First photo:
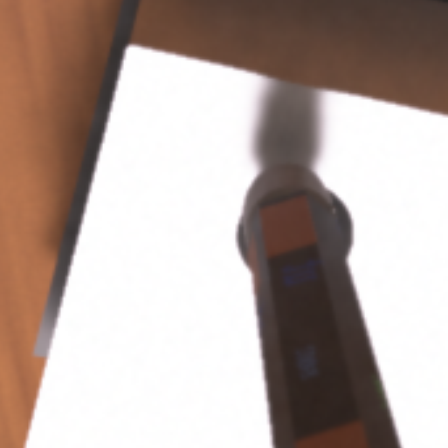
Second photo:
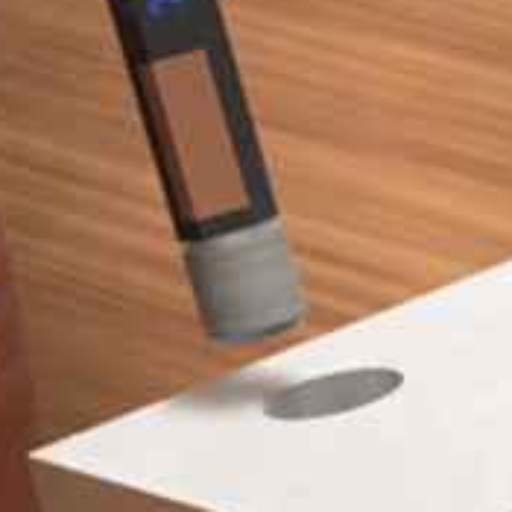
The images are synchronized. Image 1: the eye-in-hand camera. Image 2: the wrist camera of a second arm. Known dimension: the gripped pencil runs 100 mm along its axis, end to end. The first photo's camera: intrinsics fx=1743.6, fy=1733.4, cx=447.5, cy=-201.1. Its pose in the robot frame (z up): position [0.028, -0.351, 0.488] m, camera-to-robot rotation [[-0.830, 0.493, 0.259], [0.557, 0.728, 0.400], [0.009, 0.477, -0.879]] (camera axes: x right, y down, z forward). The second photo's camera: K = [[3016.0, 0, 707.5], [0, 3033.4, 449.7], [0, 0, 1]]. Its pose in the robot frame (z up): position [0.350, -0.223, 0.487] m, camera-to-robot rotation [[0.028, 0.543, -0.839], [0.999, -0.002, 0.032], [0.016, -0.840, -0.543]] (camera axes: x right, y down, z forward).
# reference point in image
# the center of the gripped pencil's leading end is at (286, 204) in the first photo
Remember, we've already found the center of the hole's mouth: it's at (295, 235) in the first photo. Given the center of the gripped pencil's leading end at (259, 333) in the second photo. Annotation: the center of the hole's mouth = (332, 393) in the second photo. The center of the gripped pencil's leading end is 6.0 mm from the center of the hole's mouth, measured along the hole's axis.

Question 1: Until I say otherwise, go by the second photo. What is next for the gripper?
Swing the gripped pencil's back end 2° to the right and 7° nearer to the camera, pivoting on its leading end. Move the gripped pencil 5.1 mm to the right and 3.9 mm nearer to the camera. Then guide it straight in.
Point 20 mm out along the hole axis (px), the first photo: (297, 323)
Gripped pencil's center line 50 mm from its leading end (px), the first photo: (326, 400)
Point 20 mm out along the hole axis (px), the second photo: (281, 182)
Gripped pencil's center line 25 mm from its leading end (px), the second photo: (181, 66)
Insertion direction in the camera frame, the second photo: [0.19, 0.93, 0.33]
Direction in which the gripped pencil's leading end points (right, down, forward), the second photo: [0.25, 0.95, 0.21]
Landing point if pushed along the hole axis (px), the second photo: (274, 395)
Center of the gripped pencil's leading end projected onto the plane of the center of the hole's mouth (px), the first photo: (285, 181)
